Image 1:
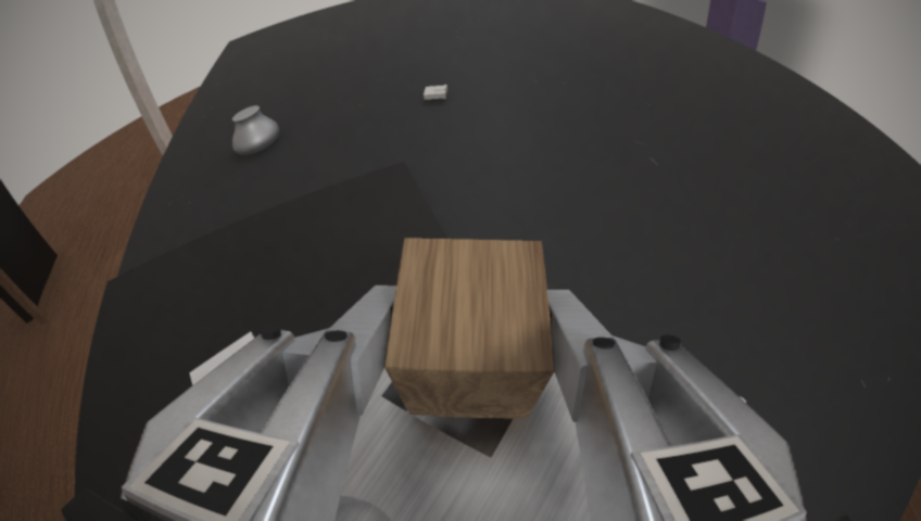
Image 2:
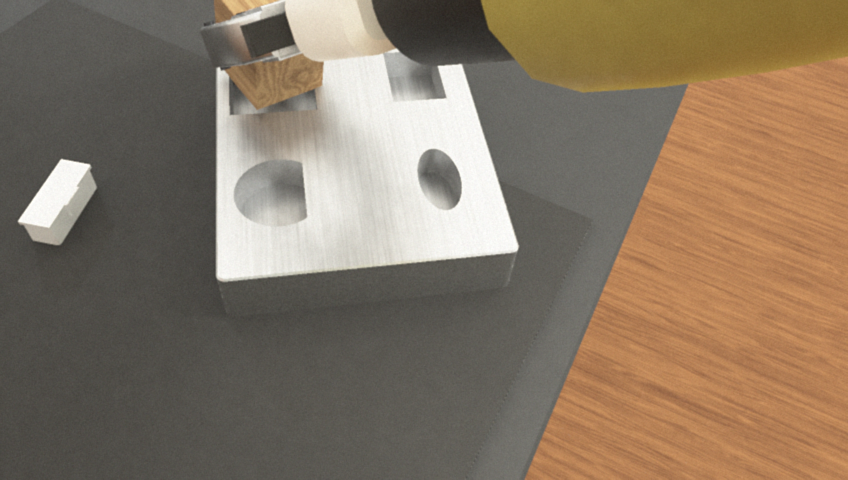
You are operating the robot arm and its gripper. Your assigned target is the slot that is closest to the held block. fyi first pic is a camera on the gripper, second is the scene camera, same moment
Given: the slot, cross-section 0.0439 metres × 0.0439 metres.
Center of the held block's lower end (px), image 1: [470, 364]
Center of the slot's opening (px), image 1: [466, 375]
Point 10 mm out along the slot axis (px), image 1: [464, 363]
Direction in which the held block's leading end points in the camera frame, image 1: [0.02, 0.60, 0.80]
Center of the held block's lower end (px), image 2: [270, 75]
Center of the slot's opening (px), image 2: [271, 83]
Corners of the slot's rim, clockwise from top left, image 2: [228, 59], [310, 54], [317, 109], [229, 115]
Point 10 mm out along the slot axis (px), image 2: [269, 68]
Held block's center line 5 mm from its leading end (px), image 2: [270, 67]
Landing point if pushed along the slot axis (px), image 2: [271, 79]
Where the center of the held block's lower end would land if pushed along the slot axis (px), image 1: [470, 367]
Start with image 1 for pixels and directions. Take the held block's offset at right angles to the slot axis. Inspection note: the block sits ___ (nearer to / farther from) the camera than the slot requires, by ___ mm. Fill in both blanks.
Farther from, 2.8 mm
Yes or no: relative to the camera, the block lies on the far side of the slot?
Yes
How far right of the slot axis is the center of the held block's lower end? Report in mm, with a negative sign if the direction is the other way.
2.0
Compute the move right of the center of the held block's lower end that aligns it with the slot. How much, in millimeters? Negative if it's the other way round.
-2.0
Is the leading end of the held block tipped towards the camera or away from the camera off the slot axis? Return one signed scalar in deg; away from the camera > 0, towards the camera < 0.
5
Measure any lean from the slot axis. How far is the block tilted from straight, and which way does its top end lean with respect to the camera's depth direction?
5 degrees, top end toward the camera
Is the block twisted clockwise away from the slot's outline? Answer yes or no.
No
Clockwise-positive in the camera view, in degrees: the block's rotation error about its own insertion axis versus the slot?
-28°
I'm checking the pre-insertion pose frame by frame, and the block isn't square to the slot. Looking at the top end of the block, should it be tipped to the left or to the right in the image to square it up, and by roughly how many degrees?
To the left, about 3°
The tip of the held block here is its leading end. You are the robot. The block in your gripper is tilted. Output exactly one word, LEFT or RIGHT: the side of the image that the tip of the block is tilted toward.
LEFT
